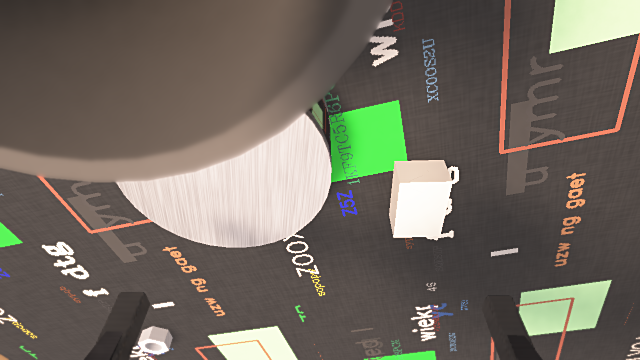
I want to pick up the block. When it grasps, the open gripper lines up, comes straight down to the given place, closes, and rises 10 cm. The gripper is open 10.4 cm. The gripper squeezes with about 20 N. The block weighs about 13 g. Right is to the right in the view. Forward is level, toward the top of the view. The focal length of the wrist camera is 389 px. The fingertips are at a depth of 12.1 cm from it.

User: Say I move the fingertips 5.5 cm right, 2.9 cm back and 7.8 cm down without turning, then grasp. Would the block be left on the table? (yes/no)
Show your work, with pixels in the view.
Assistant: Open fingertips: (323, 199) and (525, 201)
Their height above the table: 0.5 cm
Way in: clear.
The fingers overlap it by 1.2 cm from their tips.
Width at the pads: 2.3 cm
Once gripped, the pads press on it head-on.
Weight: about 13 g
Center of mass: (417, 199), 0.4 cm horizontally from the middle of where it's gripped
The pads can hold that.
Answer: no

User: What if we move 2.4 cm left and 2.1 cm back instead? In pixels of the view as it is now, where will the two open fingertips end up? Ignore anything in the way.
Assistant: (95, 333) and (397, 336)

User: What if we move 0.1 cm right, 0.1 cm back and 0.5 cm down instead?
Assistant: (157, 285) and (479, 288)
